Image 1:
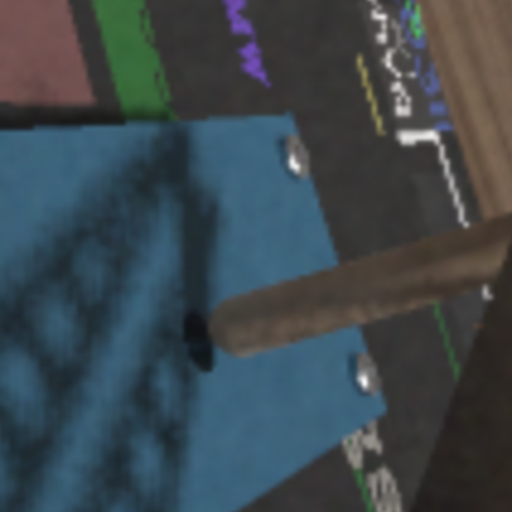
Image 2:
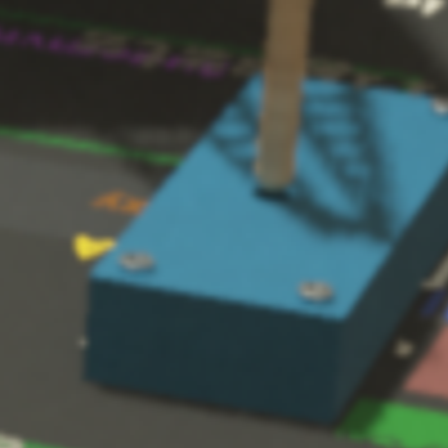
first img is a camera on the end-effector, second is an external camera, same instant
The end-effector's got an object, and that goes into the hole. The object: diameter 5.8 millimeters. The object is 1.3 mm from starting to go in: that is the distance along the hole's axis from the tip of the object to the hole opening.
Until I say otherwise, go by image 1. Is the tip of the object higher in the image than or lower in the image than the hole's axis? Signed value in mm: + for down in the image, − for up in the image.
-0.4
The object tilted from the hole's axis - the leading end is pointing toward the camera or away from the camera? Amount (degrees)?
0°
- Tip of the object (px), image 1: (212, 333)
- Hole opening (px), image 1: (199, 341)
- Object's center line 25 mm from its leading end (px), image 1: (452, 263)
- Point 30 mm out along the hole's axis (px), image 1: (489, 256)
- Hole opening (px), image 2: (271, 194)
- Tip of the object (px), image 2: (273, 188)
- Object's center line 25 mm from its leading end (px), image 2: (288, 32)
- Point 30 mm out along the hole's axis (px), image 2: (289, 6)
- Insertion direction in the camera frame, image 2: [-0.02, 0.89, 0.45]
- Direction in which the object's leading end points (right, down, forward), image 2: [-0.02, 0.89, 0.45]
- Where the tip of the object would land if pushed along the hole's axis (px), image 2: (272, 196)
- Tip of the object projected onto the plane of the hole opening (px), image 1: (201, 337)
